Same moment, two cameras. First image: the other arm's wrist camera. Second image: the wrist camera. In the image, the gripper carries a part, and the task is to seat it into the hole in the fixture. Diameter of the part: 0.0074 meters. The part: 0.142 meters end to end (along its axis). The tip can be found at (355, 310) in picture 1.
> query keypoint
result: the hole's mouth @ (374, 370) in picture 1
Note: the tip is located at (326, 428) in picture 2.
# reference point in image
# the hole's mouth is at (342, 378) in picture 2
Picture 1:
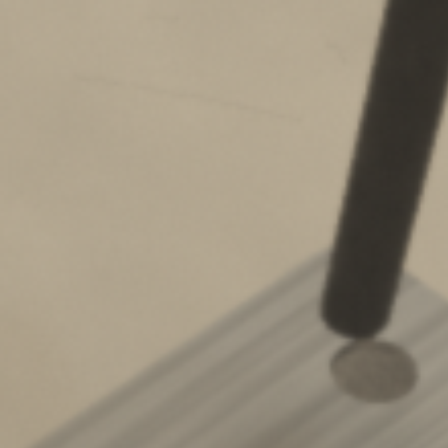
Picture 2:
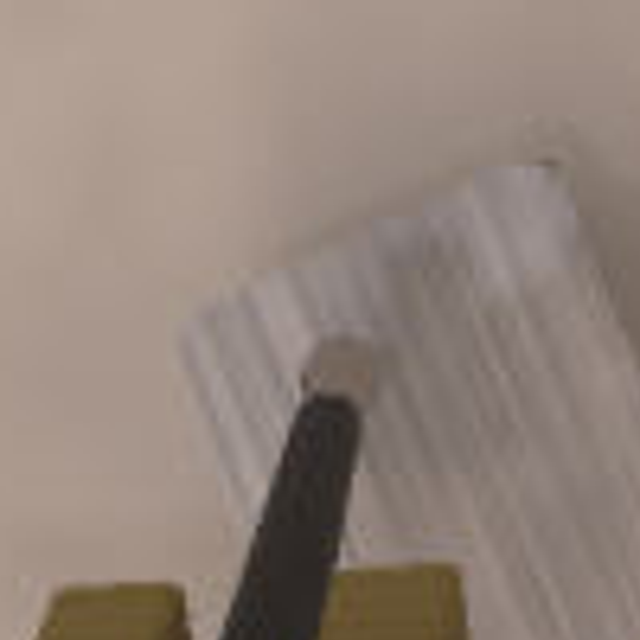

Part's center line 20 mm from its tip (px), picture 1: (383, 191)
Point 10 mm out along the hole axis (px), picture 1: (384, 305)
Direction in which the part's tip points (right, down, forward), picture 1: [0.02, 0.56, 0.83]
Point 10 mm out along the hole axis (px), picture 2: (325, 392)
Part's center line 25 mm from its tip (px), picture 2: (313, 479)
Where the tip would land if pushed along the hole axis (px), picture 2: (345, 411)
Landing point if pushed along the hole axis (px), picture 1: (344, 381)
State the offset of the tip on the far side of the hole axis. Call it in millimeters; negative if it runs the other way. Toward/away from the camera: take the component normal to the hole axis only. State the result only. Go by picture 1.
-2
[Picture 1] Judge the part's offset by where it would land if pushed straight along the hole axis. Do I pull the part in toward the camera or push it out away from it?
Push it out away from the camera, 2 mm.
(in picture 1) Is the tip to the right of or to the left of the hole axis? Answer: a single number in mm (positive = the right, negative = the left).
-3
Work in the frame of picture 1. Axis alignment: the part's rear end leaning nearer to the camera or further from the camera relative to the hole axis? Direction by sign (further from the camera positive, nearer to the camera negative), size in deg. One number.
-8.1
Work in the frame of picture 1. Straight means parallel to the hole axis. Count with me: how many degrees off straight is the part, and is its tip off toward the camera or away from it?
8.1 degrees, away from the camera.
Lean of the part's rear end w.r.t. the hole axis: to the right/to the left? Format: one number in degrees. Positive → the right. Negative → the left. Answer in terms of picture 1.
2.7
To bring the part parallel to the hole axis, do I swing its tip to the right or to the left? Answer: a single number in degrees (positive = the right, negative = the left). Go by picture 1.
2.7
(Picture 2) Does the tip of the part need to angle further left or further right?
Further right
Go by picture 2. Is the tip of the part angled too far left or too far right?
Too far left
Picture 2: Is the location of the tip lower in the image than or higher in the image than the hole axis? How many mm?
4 mm lower
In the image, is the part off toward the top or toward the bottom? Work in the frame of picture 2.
Bottom
